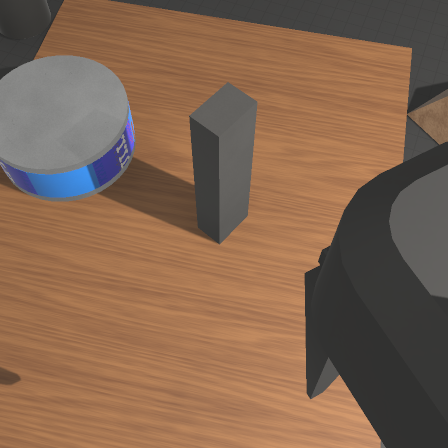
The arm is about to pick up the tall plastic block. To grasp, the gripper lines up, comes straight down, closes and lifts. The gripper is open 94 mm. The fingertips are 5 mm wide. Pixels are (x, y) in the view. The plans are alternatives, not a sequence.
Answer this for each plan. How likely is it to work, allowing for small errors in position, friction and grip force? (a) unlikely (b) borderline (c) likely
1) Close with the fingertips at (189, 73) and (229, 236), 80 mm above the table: b
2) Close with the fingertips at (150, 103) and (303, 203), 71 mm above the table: c
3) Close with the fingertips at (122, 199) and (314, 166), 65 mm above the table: a
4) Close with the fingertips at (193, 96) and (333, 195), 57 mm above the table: a
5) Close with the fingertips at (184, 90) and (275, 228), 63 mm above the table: c
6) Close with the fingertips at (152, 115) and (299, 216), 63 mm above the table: c
